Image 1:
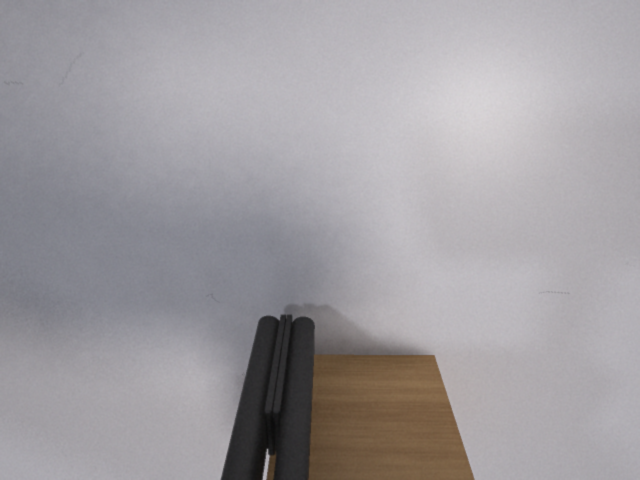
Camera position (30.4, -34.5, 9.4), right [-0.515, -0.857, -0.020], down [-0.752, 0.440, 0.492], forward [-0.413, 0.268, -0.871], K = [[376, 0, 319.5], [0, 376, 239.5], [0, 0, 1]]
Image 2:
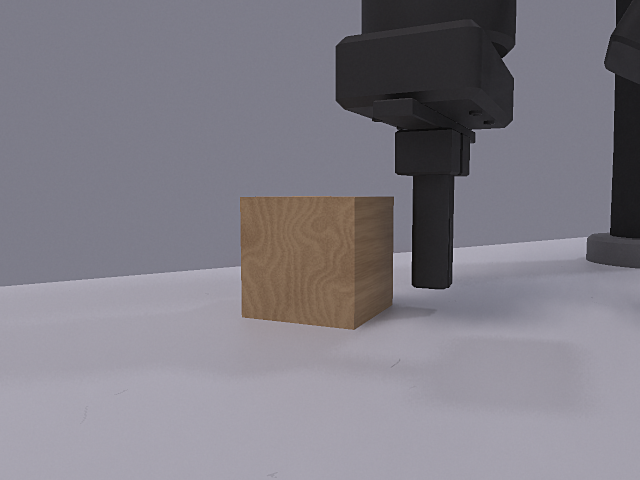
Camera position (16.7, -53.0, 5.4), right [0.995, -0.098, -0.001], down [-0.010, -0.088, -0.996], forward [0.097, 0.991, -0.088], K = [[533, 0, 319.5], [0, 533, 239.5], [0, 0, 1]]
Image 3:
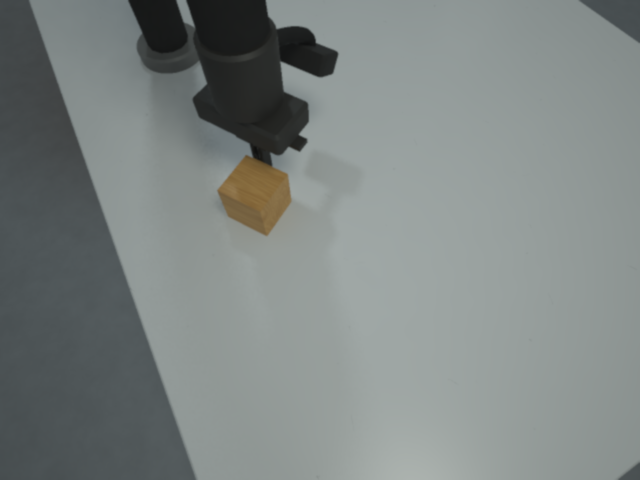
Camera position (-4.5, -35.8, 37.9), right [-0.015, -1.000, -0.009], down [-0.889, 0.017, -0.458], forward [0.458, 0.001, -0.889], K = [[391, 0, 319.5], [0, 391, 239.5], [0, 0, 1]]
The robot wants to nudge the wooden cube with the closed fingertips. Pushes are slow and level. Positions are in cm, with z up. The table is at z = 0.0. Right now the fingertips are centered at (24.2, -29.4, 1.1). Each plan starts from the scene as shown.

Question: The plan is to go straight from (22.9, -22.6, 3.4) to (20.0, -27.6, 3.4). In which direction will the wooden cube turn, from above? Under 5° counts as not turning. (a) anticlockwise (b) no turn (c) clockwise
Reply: b

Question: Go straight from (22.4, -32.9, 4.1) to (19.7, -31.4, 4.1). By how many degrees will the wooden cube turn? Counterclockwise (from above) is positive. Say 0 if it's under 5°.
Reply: -15

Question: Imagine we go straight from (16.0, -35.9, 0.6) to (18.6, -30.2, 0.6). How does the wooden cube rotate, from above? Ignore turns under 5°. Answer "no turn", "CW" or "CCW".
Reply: no turn

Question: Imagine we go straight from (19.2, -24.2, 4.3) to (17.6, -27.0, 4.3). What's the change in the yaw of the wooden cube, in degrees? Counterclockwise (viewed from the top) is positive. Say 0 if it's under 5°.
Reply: 26

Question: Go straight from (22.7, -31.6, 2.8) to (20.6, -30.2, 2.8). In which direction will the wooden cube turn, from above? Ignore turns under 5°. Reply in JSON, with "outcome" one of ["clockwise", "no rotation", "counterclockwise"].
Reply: {"outcome": "no rotation"}

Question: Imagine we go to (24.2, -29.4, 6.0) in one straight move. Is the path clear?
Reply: Yes.
